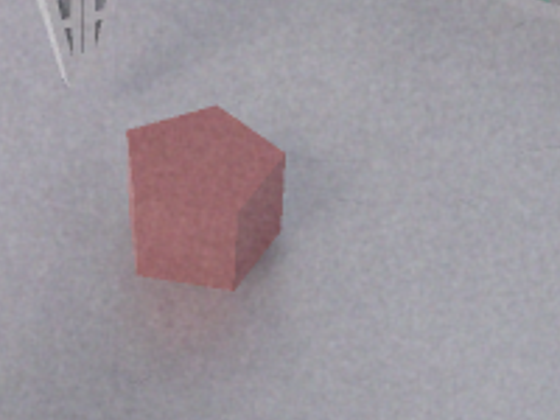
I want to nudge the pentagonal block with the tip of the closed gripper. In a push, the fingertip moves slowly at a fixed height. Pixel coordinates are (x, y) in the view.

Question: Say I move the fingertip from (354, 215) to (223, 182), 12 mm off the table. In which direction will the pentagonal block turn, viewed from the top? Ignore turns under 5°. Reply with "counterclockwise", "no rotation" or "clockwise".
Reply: counterclockwise
